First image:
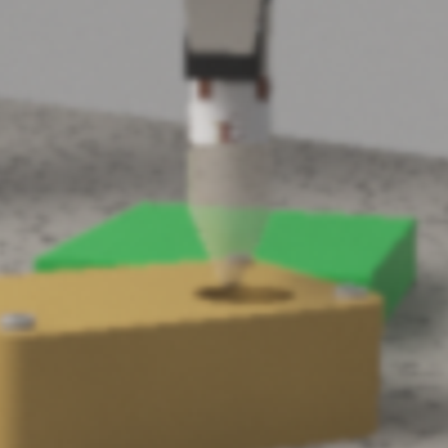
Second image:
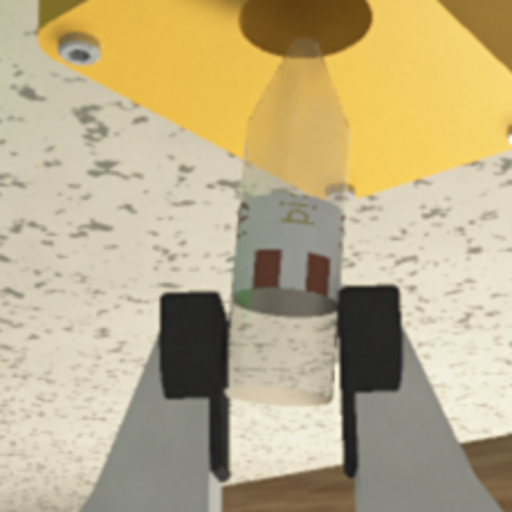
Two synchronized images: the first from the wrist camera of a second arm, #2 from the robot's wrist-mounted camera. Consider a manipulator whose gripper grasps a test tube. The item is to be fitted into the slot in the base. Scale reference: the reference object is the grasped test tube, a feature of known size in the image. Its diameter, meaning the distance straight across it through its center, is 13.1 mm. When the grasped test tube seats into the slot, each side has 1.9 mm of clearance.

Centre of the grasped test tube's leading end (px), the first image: (230, 283)
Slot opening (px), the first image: (244, 294)
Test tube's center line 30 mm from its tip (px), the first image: (231, 101)
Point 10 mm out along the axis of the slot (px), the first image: (246, 234)
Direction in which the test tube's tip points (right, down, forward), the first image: [-0.01, 1.00, -0.01]
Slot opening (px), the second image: (305, 21)
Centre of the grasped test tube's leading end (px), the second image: (305, 44)
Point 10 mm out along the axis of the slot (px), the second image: (308, 93)
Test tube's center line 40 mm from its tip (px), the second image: (281, 348)
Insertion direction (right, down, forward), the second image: [-0.03, -0.97, 0.25]
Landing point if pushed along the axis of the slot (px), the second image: (305, 32)
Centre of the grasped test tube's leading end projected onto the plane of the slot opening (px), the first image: (230, 293)
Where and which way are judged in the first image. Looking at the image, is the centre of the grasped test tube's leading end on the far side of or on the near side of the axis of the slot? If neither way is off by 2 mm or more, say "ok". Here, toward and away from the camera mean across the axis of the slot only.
ok
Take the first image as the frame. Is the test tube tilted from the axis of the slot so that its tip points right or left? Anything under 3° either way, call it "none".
none
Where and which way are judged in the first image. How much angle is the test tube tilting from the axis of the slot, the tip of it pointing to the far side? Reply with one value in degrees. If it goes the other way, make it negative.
-6
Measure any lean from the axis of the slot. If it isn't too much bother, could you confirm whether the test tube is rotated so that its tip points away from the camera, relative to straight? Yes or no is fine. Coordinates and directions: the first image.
No
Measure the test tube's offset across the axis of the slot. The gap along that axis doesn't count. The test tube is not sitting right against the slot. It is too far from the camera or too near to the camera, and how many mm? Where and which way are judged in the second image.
Too far from the camera, by 2.4 mm.
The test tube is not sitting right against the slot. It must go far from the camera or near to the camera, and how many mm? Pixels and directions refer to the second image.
Near to the camera, by 2.4 mm.
